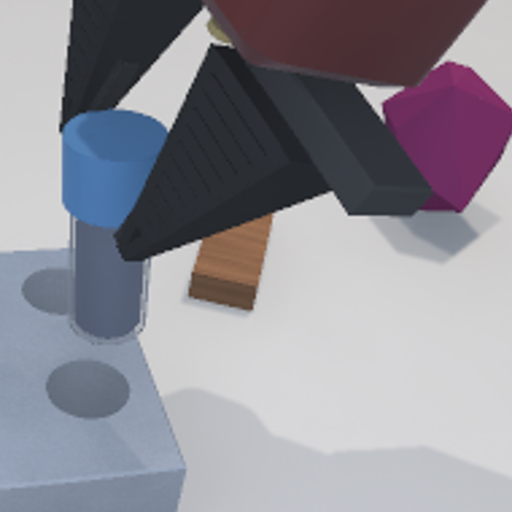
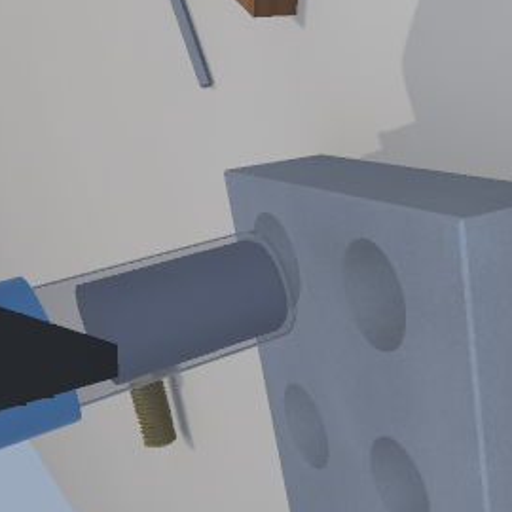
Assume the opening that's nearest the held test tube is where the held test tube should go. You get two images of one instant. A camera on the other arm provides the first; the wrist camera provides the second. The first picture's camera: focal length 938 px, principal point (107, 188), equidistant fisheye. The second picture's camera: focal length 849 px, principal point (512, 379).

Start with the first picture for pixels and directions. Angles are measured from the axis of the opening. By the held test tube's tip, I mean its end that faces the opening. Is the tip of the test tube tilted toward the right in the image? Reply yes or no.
yes
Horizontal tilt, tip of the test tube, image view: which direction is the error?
Right
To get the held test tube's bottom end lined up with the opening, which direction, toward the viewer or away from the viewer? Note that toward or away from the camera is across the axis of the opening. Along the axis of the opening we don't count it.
Toward
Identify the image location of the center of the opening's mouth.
(88, 388)
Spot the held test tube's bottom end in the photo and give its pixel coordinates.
(106, 322)
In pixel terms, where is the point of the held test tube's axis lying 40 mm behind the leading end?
(114, 159)
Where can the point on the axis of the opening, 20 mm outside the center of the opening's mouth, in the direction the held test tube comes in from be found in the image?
(95, 318)
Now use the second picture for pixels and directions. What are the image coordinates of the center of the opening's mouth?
(373, 296)
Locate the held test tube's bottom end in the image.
(271, 282)
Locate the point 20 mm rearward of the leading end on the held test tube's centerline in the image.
(137, 323)
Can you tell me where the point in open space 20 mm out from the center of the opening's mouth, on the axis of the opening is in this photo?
(252, 330)
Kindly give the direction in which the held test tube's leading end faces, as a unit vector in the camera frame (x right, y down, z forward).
[0.76, -0.34, 0.55]
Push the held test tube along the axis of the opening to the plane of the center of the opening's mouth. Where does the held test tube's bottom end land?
(349, 262)
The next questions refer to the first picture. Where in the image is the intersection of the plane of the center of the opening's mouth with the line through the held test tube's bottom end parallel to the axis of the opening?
(101, 367)
